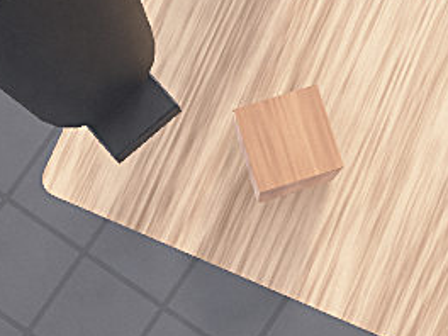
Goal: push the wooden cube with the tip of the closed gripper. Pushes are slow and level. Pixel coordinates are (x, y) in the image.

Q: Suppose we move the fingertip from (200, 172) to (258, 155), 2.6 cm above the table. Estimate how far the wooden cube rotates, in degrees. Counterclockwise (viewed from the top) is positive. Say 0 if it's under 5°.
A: 0
